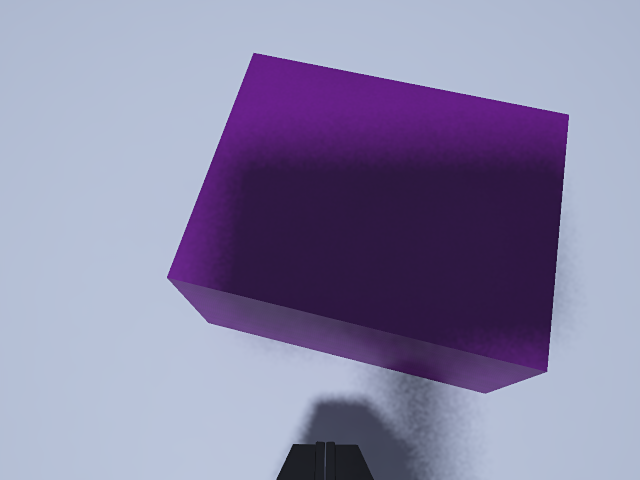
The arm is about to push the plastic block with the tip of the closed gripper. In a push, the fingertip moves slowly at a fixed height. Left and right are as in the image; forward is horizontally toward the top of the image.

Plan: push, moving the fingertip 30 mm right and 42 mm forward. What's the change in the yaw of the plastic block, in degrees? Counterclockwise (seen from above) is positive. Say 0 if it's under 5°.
32
